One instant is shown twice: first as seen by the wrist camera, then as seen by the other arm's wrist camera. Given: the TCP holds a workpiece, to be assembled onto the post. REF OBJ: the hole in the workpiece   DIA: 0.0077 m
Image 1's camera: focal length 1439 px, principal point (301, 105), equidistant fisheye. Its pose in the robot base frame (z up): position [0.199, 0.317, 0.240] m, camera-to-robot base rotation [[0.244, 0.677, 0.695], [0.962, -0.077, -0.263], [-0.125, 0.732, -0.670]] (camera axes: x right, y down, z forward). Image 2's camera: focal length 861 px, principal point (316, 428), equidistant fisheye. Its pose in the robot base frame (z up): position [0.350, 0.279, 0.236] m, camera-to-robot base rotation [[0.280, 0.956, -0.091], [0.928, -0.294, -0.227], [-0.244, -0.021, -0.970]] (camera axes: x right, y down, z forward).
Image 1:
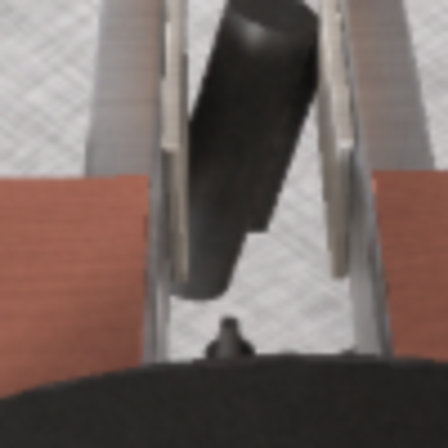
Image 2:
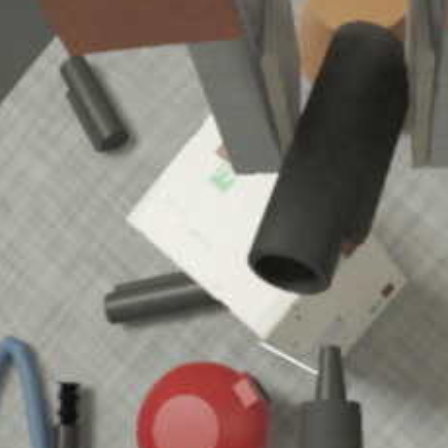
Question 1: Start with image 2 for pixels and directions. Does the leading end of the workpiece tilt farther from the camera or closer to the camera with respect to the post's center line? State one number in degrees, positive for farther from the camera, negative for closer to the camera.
-8
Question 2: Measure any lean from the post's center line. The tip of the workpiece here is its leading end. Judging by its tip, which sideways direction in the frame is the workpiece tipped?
Left
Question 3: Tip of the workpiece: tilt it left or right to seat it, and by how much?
Right by 17°
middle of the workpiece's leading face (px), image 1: (188, 275)
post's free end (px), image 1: (229, 321)
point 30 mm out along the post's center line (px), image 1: (226, 132)
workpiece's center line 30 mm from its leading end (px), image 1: (259, 53)
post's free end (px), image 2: (330, 347)
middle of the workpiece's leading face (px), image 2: (287, 274)
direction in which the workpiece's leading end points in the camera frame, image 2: [-0.28, 0.92, -0.29]
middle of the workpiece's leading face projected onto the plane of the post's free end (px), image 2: (287, 347)
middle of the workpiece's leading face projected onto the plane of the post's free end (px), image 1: (190, 324)
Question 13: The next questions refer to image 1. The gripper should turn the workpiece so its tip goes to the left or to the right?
So the tip goes to the right.
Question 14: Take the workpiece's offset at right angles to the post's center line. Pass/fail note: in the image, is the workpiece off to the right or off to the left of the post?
Off to the left
